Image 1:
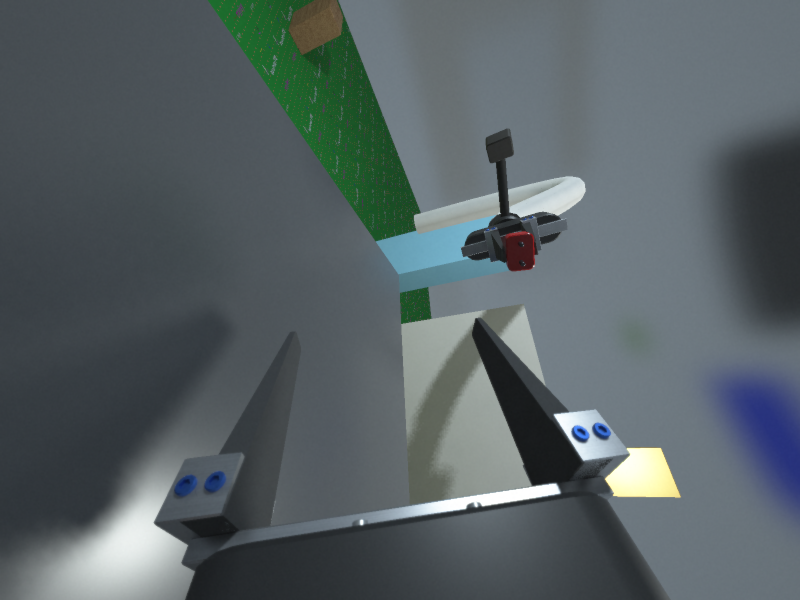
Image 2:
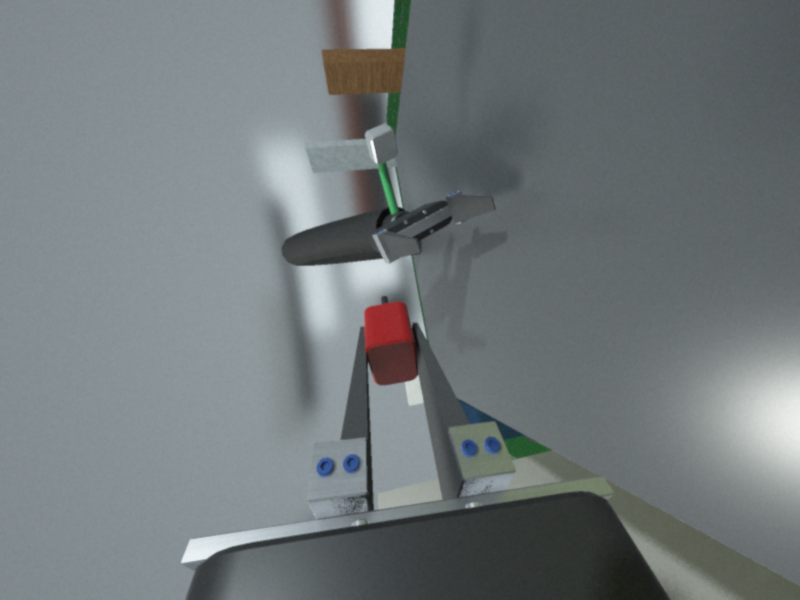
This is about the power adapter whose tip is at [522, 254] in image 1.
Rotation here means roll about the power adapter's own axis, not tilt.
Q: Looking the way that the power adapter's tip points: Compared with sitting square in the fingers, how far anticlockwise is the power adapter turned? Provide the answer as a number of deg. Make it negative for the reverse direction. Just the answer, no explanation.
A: +7
